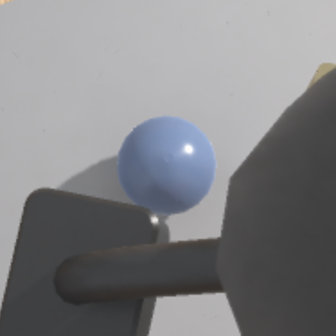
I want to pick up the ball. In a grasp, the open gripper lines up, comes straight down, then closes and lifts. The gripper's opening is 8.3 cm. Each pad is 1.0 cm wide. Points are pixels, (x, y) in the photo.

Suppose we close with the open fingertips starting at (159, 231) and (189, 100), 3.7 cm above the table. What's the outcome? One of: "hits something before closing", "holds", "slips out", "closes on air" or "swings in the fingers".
holds
